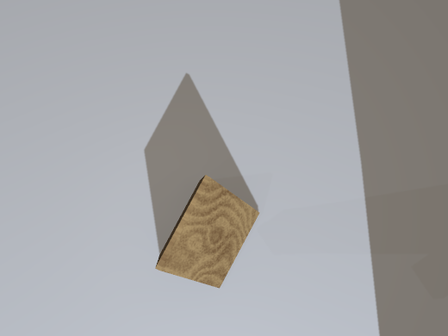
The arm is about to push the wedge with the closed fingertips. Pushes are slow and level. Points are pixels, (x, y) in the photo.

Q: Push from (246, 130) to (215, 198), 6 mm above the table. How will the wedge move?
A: It slides along with almost no turn.
